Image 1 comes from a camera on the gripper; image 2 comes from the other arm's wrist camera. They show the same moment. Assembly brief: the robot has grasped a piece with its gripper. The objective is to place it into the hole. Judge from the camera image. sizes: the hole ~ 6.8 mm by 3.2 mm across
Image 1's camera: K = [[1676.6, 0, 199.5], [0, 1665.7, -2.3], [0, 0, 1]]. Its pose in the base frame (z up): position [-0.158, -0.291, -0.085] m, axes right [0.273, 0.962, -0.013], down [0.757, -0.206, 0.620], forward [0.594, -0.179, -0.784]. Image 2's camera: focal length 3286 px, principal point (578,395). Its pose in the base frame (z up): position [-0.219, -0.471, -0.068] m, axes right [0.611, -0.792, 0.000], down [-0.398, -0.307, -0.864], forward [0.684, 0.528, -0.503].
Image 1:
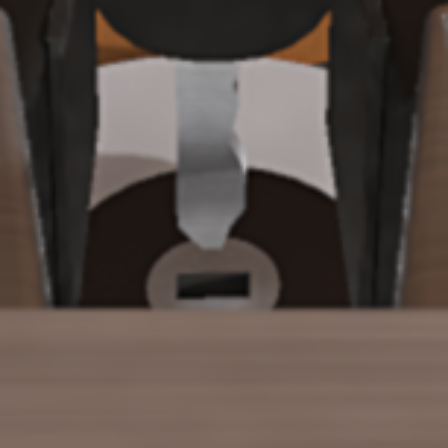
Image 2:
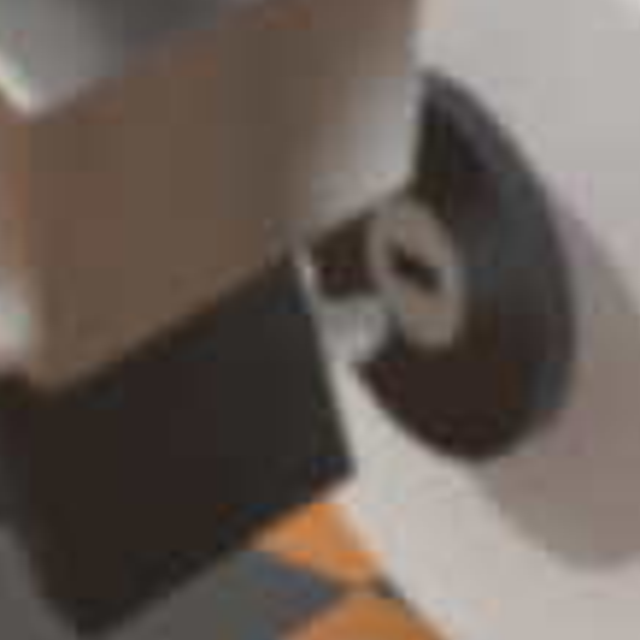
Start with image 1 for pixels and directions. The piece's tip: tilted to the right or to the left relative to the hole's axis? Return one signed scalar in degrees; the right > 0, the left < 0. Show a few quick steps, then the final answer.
Tip at (211,237)
20 mm back along its center line: (212,78)
If it were straight, that would be at (199,72)
The difference has a component of 13.2 px to the right
At about 11.96 px/mm, that's 13.2 / 11.96 = 1.1 mm
Its back end leans asin(1.1 / 20) = 3° that way, so its tip points to the left
So: -3

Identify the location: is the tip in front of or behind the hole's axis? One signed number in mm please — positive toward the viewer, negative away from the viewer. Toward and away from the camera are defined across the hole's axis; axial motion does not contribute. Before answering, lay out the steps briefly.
Image 1: tip at (211,237), hole at (213,285)
Image 2: tip at (379,316), hole at (415,272)
Let g be the gap along the axis, d the offset away from image 1's camera, and s the offset to the right in image 1
s ≈ 0.2 mm
In image 1 it looks 4.3 mm out along the axis: 0.67 g + 0.74 d = 4.3
In image 2 it looks 2.2 mm across the axis (down is positive): 0.87 d - 0.5 s = 2.2
Solving: g = 3.5 mm, d = 2.6 mm
So: -2.6

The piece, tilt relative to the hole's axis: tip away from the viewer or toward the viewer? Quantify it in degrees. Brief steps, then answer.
If it were straight, the piece would be seen about 44° from end-on
It's seen about 41° from end-on
Its back end leans 44 - 41 = 3° toward the viewer, so its tip points away from the viewer
So: Away, 3°

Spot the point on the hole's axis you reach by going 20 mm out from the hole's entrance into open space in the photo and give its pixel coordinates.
(200,125)

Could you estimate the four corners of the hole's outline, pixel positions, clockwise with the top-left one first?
(176,273), (250,271), (250,298), (175,300)

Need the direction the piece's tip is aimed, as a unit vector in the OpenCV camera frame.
[0.00, 0.76, 0.65]

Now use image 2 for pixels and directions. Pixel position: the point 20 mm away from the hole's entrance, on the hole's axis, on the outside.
(202,353)

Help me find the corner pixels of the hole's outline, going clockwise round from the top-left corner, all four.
(388,238), (441,269), (442,306), (389,274)

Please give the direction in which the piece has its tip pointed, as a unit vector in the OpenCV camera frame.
[0.80, -0.27, 0.53]

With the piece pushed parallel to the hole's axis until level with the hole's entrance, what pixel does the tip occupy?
(415,302)

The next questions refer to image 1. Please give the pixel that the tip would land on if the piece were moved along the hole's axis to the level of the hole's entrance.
(213,263)

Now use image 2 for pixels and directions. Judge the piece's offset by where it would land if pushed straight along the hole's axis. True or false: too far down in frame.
True
